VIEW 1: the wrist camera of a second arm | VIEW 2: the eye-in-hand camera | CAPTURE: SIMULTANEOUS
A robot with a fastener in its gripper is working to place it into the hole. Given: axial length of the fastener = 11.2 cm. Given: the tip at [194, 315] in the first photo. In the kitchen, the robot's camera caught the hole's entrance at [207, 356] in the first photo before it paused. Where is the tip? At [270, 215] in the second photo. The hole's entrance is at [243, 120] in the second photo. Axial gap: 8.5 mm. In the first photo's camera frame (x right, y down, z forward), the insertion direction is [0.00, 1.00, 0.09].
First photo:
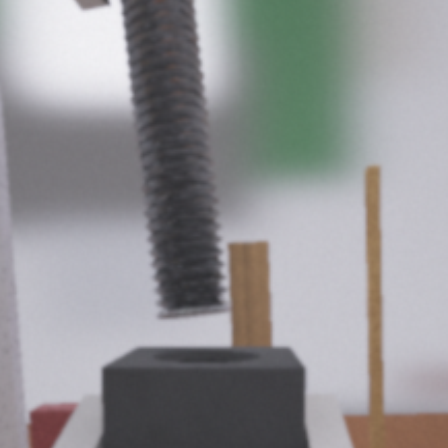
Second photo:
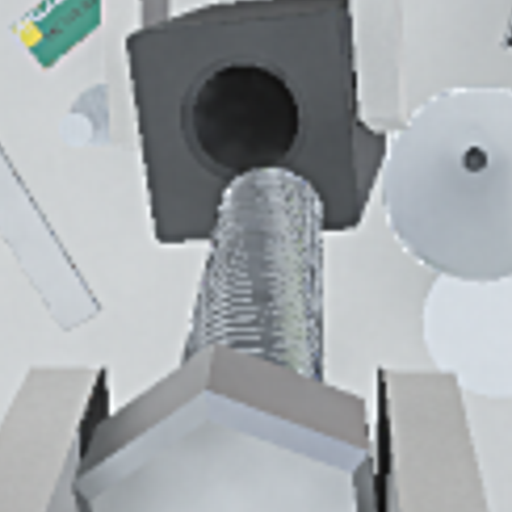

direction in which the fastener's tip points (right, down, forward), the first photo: [0.12, 0.99, 0.00]
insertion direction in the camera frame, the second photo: [0.15, -0.27, 0.95]
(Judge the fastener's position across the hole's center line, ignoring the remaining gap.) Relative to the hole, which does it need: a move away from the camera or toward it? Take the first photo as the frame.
toward
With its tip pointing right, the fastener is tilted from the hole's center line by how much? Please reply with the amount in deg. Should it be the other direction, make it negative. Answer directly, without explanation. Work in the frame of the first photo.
6.3
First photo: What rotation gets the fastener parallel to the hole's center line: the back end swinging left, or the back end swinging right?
right
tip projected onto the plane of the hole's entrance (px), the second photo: [277, 204]
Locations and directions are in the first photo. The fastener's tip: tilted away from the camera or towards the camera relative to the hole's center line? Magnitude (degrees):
5.6° towards
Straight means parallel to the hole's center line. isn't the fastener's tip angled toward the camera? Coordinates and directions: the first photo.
yes
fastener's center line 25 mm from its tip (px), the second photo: [264, 261]
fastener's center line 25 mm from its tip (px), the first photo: [182, 219]
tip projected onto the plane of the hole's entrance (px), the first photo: [194, 348]
